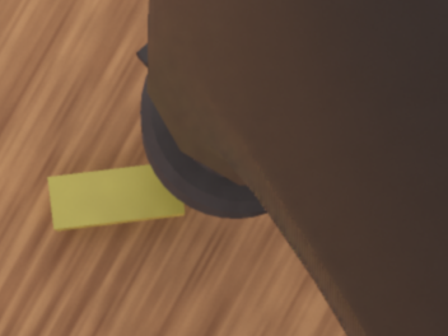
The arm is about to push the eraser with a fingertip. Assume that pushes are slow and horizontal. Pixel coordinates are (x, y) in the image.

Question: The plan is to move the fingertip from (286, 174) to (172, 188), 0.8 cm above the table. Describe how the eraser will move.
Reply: It slides along with almost no turn.
